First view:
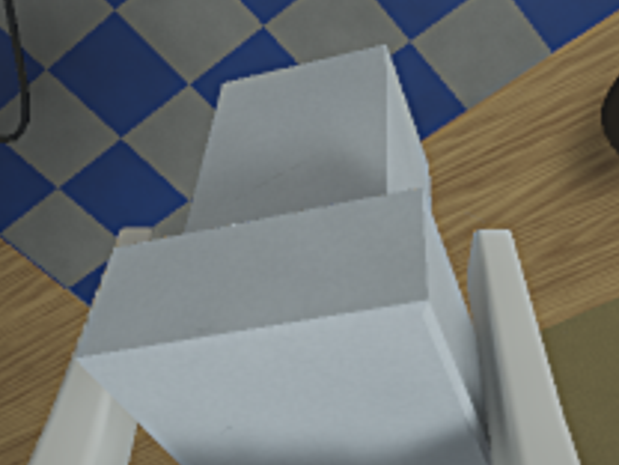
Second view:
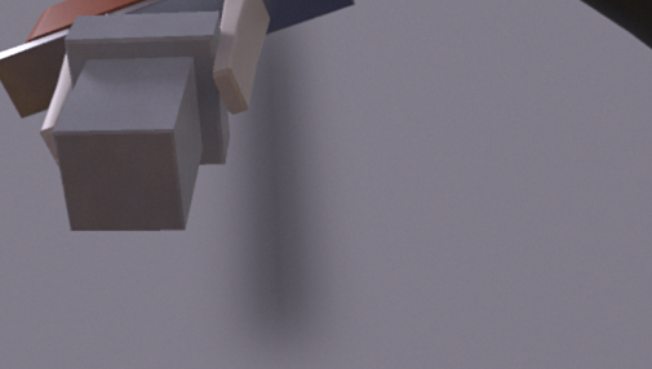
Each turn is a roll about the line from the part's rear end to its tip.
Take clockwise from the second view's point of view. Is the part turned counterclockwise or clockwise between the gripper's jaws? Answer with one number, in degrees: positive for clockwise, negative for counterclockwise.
18
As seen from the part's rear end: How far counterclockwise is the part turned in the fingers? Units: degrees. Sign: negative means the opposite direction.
18
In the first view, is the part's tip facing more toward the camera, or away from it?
Away
